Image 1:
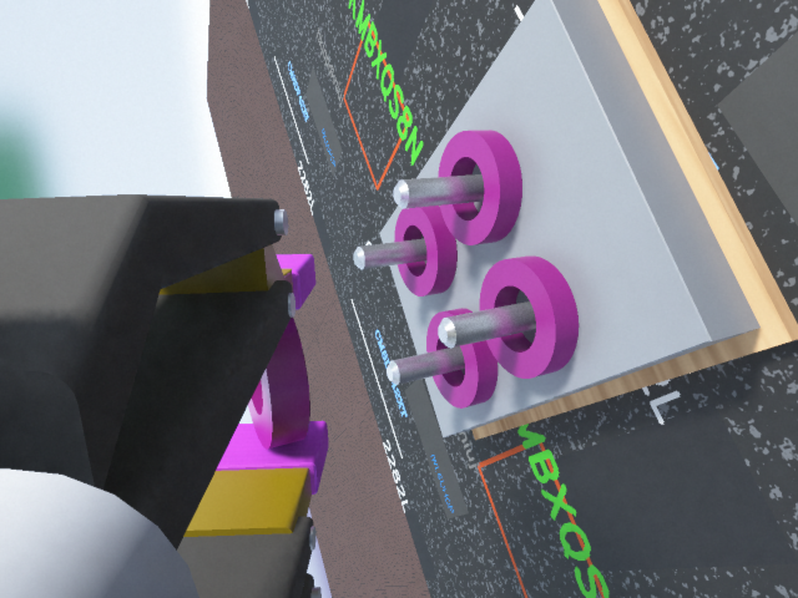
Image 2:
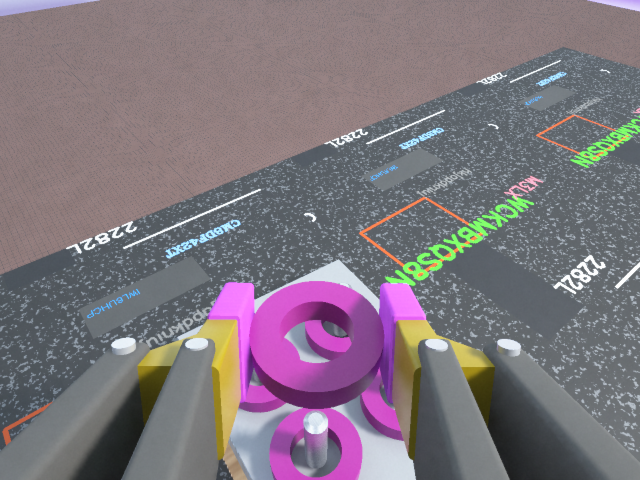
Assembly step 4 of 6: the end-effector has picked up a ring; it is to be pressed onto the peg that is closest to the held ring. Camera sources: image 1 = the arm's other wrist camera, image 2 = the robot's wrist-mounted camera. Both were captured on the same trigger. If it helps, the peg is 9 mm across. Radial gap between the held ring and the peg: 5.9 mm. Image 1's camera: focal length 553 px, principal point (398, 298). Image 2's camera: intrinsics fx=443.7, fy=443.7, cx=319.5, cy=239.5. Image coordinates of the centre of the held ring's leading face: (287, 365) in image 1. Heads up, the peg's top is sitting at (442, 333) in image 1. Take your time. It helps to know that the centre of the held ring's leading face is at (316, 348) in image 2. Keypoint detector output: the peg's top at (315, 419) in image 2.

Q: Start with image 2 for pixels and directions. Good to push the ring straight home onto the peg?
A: Yes. It's lined up and straight, so slide it straight on.
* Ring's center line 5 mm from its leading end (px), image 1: (267, 369)
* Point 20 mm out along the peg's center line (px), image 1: (379, 346)
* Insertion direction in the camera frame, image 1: [0.90, -0.15, 0.42]
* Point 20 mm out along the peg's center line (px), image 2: (315, 390)
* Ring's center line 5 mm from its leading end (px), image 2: (316, 338)
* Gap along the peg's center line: 46.1 mm
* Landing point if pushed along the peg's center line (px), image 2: (317, 423)
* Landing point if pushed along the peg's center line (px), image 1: (444, 333)
